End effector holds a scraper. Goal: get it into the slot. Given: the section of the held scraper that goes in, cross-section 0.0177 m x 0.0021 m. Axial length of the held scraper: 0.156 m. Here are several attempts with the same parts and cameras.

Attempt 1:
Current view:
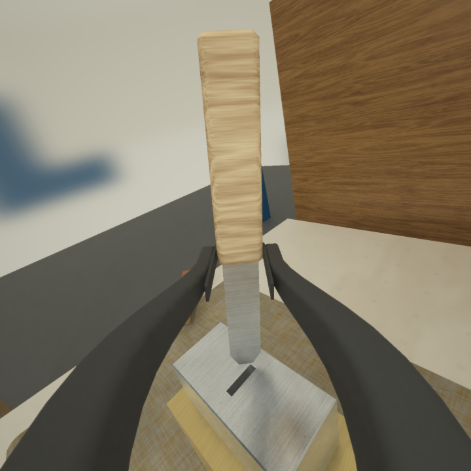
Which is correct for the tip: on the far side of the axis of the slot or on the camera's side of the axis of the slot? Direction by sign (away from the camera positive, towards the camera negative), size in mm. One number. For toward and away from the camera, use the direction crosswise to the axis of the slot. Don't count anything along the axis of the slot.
6
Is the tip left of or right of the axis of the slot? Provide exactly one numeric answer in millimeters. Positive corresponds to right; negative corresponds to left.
5
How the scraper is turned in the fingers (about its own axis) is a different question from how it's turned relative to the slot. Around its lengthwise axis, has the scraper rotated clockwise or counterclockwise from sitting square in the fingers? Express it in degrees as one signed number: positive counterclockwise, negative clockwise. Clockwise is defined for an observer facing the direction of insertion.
8
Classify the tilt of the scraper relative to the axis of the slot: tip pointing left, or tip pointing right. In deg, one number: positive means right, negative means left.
-11
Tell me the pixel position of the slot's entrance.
[241, 379]

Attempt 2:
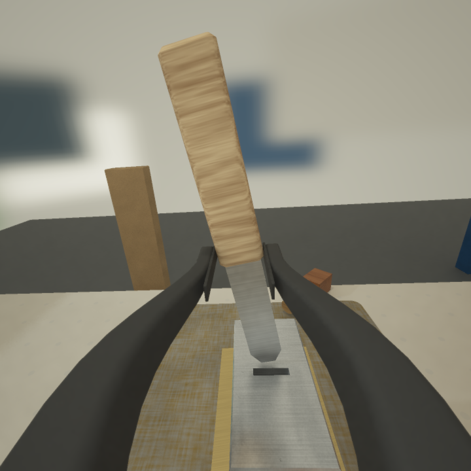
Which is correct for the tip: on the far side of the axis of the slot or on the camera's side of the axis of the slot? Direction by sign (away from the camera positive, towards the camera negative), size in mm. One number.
5
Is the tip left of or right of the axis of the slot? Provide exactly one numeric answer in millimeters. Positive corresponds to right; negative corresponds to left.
-2
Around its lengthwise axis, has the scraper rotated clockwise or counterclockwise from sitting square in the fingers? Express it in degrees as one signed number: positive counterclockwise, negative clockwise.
0
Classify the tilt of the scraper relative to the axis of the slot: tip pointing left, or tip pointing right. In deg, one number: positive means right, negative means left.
10
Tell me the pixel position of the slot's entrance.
[271, 371]

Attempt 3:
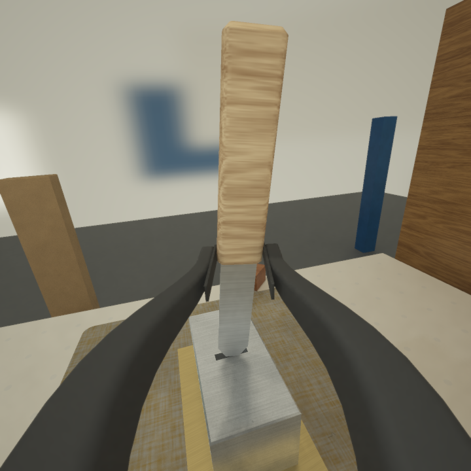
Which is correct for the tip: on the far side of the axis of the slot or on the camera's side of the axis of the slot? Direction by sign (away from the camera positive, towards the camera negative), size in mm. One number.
-2
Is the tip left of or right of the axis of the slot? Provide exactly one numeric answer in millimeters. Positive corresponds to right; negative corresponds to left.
1
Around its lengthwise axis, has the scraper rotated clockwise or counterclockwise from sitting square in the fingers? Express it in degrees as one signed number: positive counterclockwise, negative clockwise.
10
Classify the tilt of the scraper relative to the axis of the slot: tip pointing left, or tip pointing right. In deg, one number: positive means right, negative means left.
-6
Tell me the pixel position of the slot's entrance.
[231, 353]

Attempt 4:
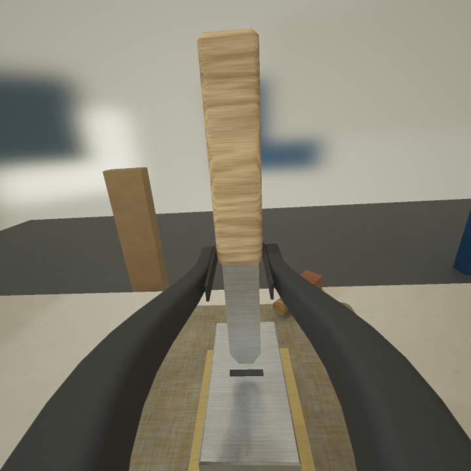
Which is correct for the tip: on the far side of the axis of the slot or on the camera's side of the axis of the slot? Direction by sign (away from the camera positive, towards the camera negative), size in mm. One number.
0
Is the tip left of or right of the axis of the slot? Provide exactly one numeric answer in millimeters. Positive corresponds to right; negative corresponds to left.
0
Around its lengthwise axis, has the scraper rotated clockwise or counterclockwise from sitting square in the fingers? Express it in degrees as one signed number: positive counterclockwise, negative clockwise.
0
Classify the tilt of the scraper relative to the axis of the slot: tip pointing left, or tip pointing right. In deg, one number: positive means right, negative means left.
0
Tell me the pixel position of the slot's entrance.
[246, 372]

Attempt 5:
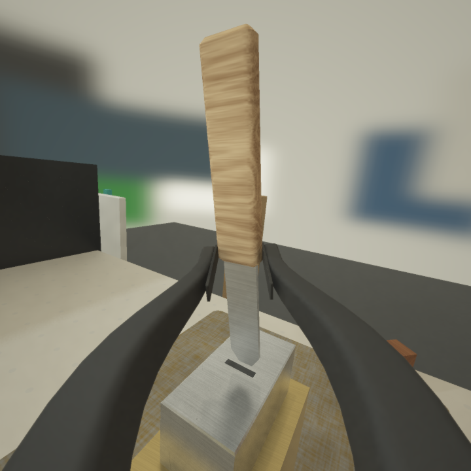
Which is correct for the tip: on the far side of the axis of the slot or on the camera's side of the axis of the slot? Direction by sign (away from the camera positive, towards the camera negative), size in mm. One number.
-6
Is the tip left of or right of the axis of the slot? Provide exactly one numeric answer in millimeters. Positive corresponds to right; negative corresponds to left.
3
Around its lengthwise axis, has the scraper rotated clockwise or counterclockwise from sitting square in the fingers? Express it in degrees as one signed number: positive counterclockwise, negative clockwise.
-28
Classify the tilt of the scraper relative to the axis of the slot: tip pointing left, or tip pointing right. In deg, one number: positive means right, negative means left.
7
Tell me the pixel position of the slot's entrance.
[239, 367]

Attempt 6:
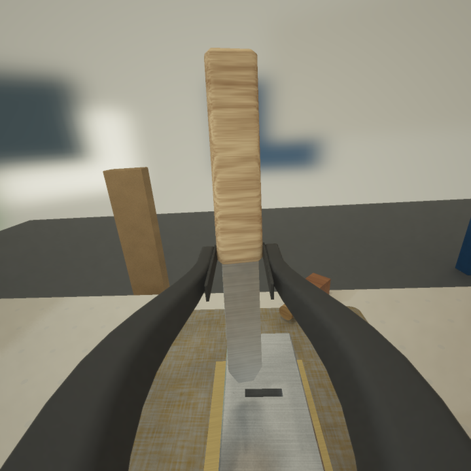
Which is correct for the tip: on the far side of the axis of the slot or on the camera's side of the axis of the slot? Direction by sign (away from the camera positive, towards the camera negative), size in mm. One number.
0
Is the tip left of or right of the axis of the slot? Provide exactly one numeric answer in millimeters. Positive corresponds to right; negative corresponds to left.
-9
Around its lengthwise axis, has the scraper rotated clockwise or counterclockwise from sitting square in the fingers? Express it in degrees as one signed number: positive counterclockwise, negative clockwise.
11
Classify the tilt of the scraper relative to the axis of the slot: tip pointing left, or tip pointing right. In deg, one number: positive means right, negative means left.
0
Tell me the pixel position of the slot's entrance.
[263, 392]

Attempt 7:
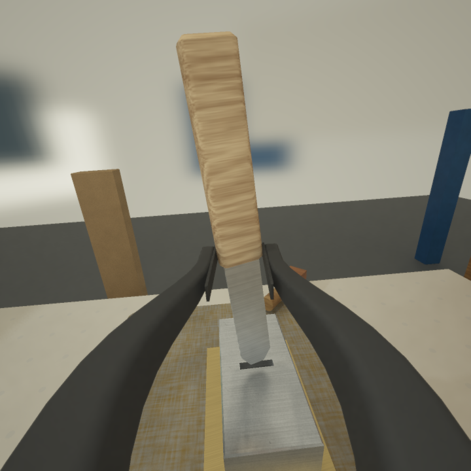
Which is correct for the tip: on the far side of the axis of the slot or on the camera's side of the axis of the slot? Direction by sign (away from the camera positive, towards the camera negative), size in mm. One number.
-2
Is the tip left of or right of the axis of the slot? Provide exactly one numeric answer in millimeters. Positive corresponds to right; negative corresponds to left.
0
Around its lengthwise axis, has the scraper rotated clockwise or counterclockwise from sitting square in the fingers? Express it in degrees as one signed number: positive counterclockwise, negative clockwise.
19
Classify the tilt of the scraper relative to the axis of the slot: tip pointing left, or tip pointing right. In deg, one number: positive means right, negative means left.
5
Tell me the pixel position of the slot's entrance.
[256, 364]

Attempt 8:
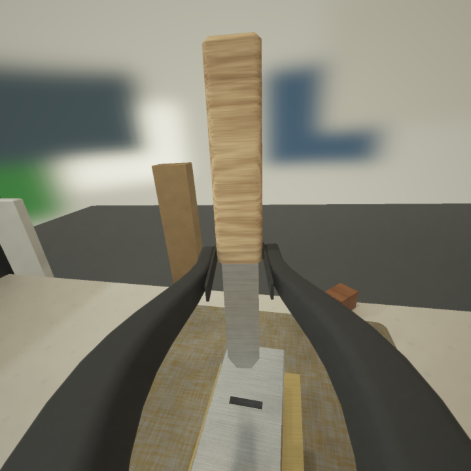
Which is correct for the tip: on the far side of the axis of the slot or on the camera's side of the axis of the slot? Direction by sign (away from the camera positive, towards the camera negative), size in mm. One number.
2
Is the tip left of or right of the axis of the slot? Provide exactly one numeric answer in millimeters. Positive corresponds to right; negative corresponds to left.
0
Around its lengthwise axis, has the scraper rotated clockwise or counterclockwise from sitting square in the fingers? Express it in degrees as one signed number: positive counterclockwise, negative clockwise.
-3
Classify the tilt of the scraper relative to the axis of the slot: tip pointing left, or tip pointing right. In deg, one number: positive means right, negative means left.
-1
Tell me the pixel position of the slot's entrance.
[245, 402]
